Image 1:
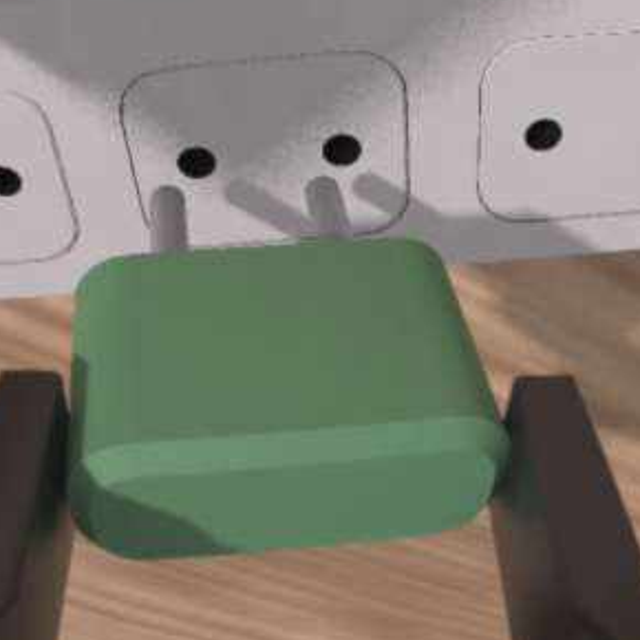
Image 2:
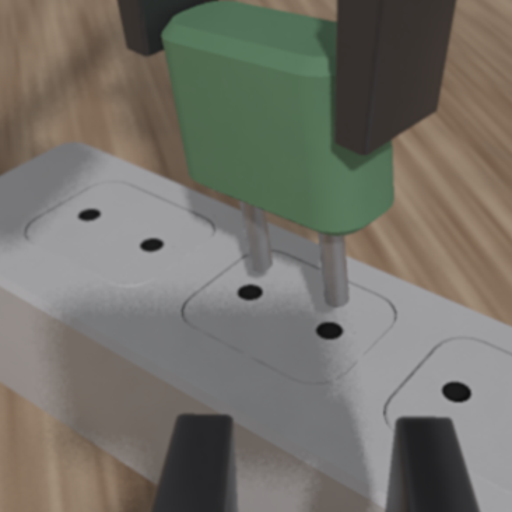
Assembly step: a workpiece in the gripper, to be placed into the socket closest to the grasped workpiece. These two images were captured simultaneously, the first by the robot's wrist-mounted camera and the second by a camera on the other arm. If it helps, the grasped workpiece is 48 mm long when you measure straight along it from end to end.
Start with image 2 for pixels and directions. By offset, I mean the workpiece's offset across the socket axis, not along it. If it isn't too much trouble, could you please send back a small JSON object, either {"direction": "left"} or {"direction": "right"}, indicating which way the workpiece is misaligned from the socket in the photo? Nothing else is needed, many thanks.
{"direction": "right"}
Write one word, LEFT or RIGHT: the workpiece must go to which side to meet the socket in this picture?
LEFT
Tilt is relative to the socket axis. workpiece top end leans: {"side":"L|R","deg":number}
{"side":"L","deg":6}
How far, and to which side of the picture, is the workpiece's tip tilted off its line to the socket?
6° to the right
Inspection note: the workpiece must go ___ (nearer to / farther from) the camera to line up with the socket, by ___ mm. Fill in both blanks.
Farther from, 2.5 mm
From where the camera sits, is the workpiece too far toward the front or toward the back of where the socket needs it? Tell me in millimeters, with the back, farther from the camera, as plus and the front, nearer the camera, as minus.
-2.5 mm
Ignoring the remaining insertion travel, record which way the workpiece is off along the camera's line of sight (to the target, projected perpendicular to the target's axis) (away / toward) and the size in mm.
Toward, 2.5 mm
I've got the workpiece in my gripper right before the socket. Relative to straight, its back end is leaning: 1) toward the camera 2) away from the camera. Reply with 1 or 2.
2
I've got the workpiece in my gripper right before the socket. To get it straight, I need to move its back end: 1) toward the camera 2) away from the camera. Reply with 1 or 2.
1
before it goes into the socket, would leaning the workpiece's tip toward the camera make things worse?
yes
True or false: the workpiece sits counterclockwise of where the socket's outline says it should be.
False.
